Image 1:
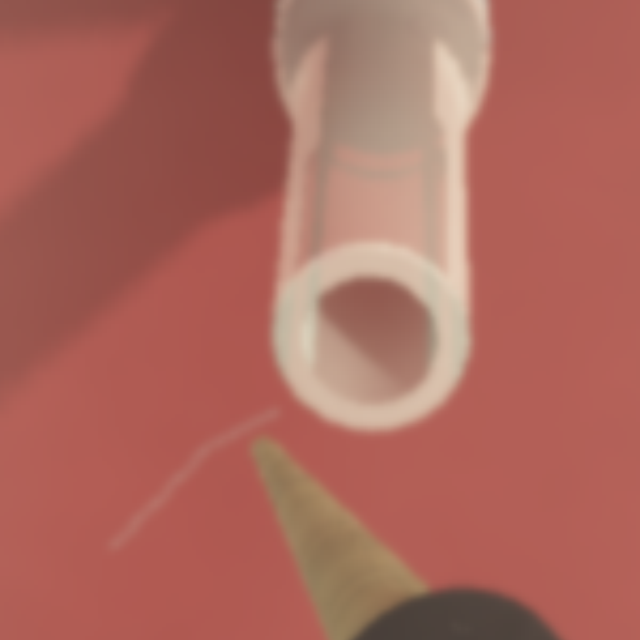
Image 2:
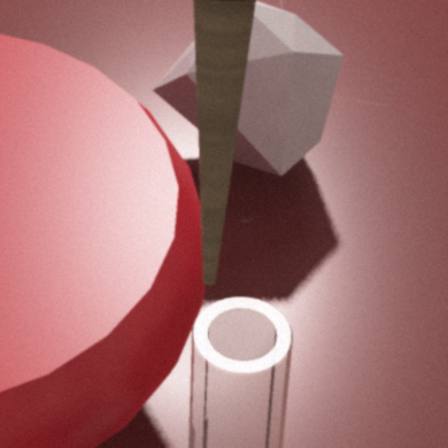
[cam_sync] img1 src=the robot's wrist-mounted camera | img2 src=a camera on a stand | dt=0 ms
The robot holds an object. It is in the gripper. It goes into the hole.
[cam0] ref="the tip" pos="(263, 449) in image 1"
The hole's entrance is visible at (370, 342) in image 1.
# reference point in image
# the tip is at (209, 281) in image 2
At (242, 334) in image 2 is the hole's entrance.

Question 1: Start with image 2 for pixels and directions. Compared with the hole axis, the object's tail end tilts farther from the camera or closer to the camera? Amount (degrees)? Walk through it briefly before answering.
Tip at (209, 281)
30 mm back along its center line: (218, 107)
If it were straight, that would be at (214, 145)
The difference has a component of 47.4 px farther from the camera
At about 4.53 px/mm, that's 47.4 / 4.53 = 10.5 mm
Its tail end leans asin(10.5 / 30) = 20° that way, so its tip points closer to the camera
Final answer: farther, 20 degrees

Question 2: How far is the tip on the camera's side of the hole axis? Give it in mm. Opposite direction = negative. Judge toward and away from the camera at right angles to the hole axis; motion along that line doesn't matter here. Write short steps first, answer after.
Image 2: tip at (209, 281), hole at (242, 334)
Image 1: tip at (263, 449), hole at (370, 342)
Let g be the gap along the axis, d the offset away from image 2's camera, and s the offset to the right in image 2
s ≈ -5.9 mm
In image 2 it looks 7.9 mm out along the axis: 0.64 g + 0.77 d + 0.01 s = 7.9
In image 1 it looks 8.5 mm out along the axis: 0.47 g - 0.56 d + 0.68 s = 8.5
Solving: g = 19.6 mm, d = -5.9 mm
Final answer: 5.9
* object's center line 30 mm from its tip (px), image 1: (359, 589)
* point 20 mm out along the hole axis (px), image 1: (366, 465)
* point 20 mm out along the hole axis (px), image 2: (247, 254)
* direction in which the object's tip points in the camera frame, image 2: [-0.03, 0.92, 0.39]
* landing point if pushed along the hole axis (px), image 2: (206, 359)
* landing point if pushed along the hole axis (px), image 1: (275, 329)
